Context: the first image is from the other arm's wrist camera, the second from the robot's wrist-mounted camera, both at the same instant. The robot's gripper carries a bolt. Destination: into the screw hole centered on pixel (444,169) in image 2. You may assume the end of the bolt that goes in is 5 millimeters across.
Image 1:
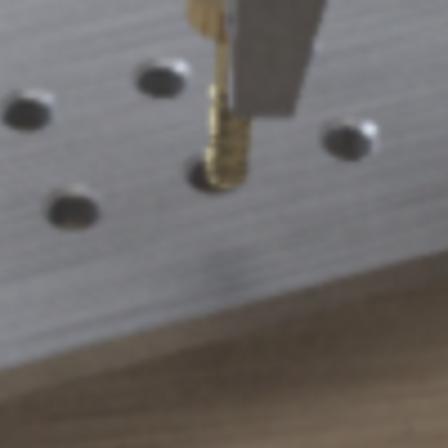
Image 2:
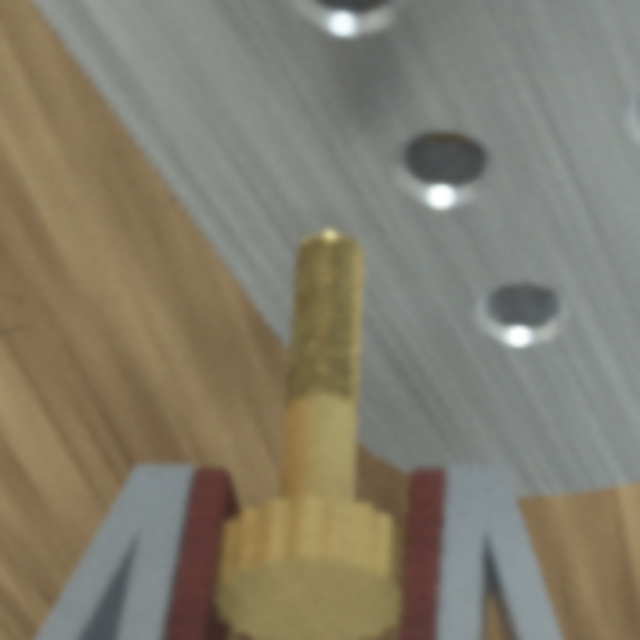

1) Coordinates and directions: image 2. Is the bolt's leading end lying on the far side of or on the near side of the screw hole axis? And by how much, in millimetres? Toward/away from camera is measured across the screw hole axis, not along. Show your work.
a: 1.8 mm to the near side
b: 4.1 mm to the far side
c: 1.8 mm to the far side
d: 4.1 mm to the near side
Image 2: leading end at (330, 252), screw hole at (444, 169)
Image 1: leading end at (227, 174), screw hole at (214, 172)
Let g be the gap along the axis, d the offset away from image 2's camera, and s the offset to the right in image 2
s ≈ -7.8 mm
In image 2 it looks 6.6 mm out along the axis: 0.73 g + 0.68 d + 0.03 s = 6.6
In image 1 it looks 1.6 mm across the axis (right is positive): 1.0 d + 0.03 s = 1.6
Solving: g = 7.7 mm, d = 1.8 mm
Answer: c

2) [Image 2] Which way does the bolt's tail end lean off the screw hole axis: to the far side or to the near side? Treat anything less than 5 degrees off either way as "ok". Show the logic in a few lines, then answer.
Leading end at (330, 252)
20 mm back along its center line: (317, 487)
If it were straight, that would be at (301, 485)
The difference has a component of 0.8 px to the far side
At about 8.21 px/mm, that's 0.8 / 8.21 = 0.1 mm
Its tail end leans asin(0.1 / 20) = 0° that way
Answer: ok

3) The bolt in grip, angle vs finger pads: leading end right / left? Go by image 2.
left

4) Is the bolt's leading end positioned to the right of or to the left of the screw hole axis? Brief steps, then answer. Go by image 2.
Leading end at (330, 252), screw hole at (444, 169)
Gap along the axis ≈ 7.7 mm
Pushed straight in, it lands at (339, 175)
Its miss has a component of 103.8 px left
Scale that way ≈ 13.33 px/mm
Offset = 103.8 / 13.33 = 7.8 mm
Answer: left
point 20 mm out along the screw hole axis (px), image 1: (220, 52)
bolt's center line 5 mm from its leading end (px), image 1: (230, 142)
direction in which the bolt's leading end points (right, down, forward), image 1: [-0.01, 0.67, 0.74]
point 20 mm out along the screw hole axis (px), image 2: (429, 384)
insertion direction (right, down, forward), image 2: [0.00, -0.77, 0.64]
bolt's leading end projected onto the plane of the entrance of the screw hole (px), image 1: (224, 218)
